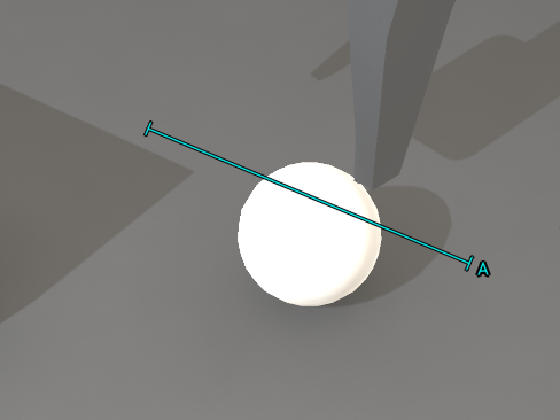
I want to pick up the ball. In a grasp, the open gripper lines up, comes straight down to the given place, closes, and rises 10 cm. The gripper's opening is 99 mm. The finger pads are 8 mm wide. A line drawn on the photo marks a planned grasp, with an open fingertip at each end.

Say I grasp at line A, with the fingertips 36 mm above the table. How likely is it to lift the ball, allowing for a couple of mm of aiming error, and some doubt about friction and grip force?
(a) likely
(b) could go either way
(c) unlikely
c
